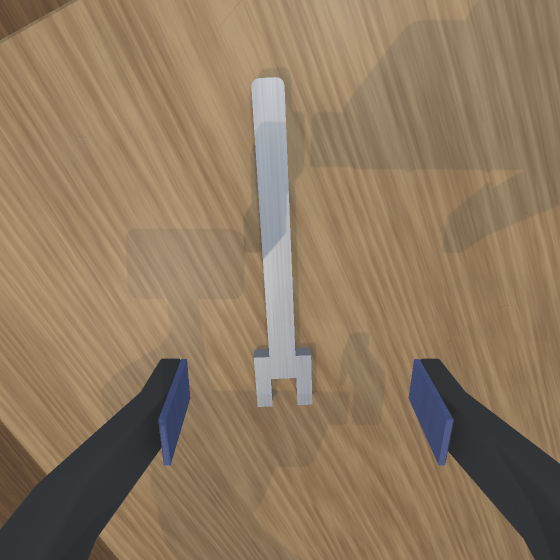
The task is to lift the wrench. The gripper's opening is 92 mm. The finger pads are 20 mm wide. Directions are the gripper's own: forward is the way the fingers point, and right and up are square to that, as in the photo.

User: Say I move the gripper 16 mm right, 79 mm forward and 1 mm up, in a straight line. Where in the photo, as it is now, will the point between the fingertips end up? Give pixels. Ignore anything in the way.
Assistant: (320, 298)

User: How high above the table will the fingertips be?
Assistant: 7 mm

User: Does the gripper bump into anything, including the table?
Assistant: No.

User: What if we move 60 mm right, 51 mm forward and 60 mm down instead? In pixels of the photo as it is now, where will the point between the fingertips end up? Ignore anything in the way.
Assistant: (398, 415)

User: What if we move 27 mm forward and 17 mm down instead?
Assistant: (296, 375)

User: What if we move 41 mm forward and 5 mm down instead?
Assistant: (295, 339)

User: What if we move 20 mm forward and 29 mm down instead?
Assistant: (296, 406)
